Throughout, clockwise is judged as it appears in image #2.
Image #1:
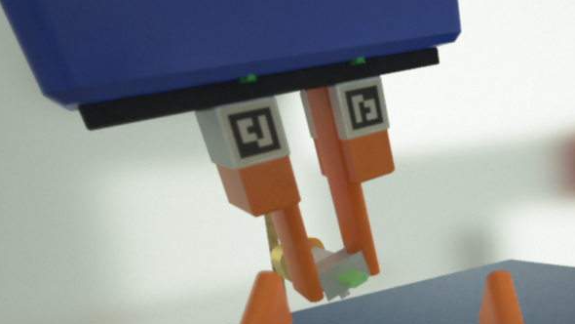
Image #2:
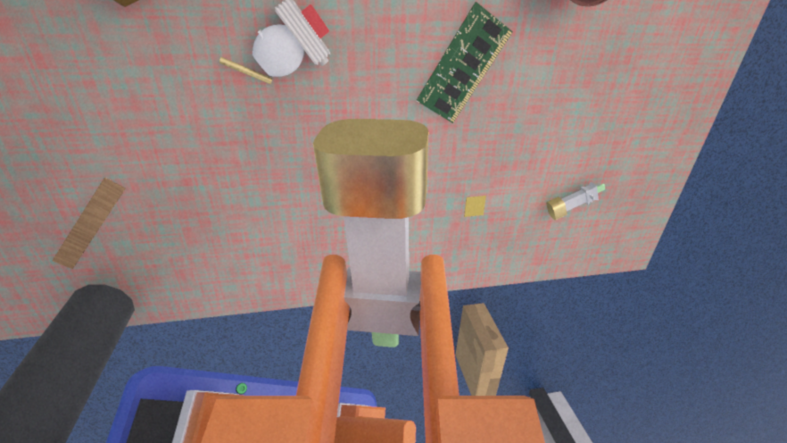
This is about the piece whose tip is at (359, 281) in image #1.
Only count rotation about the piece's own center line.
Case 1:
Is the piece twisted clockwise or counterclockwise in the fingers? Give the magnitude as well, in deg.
Clockwise, 7 degrees
